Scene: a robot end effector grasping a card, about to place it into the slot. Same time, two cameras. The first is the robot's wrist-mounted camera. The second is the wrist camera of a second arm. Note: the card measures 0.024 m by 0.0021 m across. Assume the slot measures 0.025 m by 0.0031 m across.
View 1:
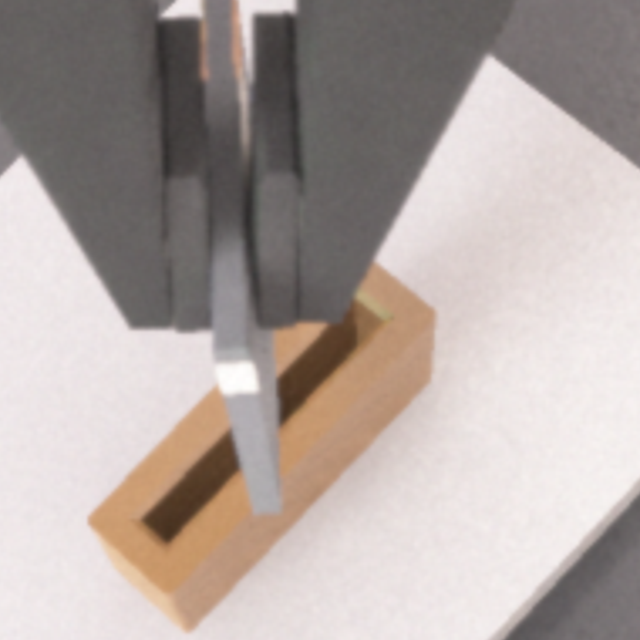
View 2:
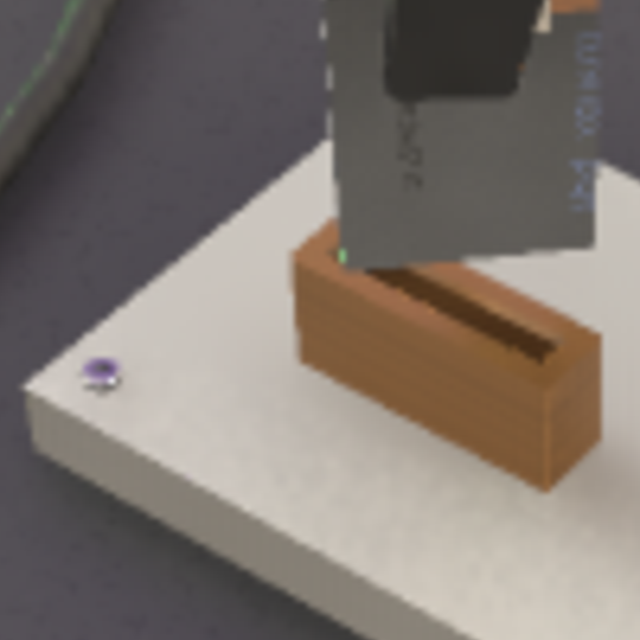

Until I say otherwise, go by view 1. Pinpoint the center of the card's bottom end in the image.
(261, 364)

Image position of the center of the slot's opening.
(261, 417)

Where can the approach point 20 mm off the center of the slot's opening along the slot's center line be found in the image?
(241, 316)

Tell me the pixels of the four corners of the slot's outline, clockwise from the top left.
(354, 293), (383, 317), (166, 542), (139, 517)

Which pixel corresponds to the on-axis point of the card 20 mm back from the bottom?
(240, 249)

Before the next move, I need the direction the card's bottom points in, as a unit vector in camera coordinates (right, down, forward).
[0.13, 0.22, 0.97]

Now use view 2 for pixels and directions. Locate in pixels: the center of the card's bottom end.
(468, 254)

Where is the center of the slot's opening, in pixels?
(444, 295)

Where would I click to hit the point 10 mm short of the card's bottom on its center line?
(466, 172)

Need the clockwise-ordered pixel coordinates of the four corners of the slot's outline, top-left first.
(332, 251), (352, 234), (559, 340), (540, 358)

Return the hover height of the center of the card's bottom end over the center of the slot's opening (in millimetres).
5.3

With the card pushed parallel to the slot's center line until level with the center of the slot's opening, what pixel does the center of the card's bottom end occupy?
(469, 296)

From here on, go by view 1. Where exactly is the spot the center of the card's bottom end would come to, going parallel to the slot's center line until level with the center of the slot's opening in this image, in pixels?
(266, 389)

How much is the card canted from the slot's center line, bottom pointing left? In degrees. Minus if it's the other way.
0.0

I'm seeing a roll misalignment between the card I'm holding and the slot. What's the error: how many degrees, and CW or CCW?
45.5° CCW

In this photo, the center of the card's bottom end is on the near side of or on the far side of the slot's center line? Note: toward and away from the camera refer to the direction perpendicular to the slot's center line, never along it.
Far side

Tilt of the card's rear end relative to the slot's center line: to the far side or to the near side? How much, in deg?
0.0 deg
